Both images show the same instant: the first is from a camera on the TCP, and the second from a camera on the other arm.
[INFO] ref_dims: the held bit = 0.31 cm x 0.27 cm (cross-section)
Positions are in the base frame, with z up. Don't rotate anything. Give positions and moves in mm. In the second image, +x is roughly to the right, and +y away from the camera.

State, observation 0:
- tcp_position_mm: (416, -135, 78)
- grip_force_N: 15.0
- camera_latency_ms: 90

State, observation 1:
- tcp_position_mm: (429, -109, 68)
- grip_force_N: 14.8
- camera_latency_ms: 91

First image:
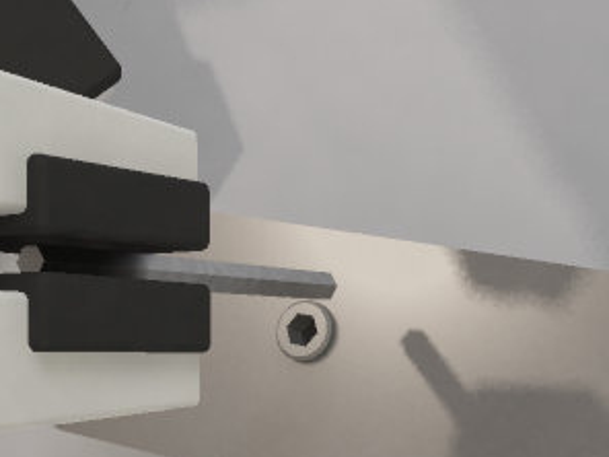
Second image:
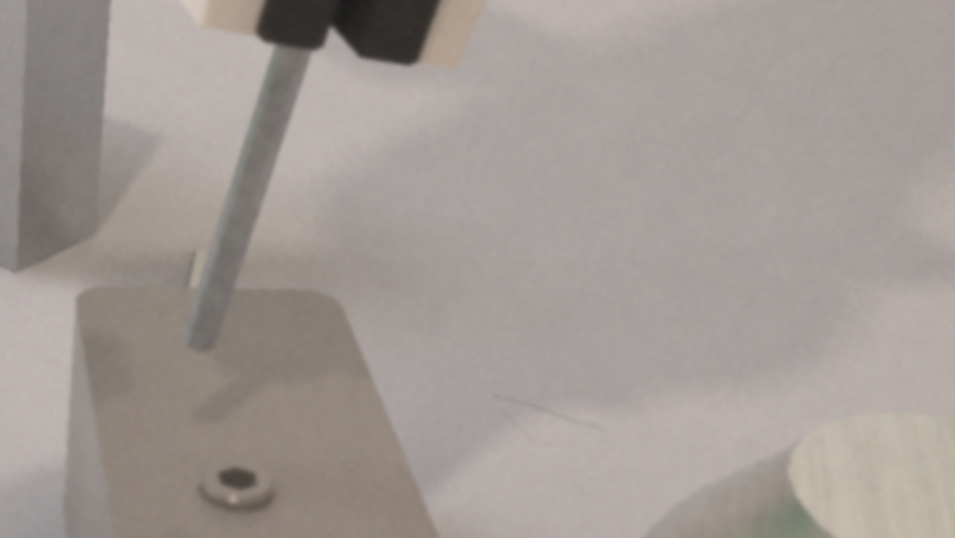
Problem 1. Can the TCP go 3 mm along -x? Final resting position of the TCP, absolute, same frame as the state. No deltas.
(426, -109, 68)
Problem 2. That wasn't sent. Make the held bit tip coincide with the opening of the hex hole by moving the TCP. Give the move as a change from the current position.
(5, -6, -10)
